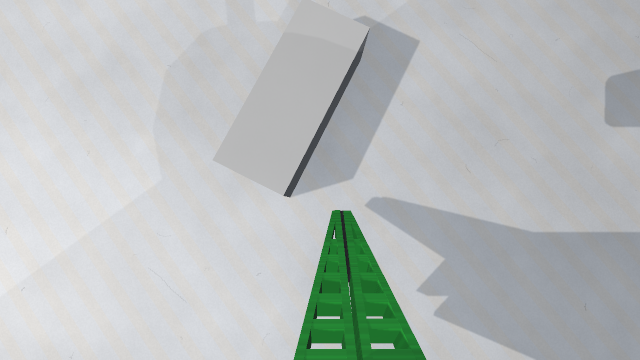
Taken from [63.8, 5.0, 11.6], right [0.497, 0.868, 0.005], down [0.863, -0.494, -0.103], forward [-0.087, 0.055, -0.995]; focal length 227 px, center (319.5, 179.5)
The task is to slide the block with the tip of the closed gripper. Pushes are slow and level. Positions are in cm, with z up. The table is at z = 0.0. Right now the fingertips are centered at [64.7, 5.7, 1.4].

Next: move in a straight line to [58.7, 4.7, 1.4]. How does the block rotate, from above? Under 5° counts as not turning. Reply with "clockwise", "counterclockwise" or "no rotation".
clockwise

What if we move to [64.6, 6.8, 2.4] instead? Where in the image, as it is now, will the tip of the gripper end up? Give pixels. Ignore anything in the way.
[365, 197]
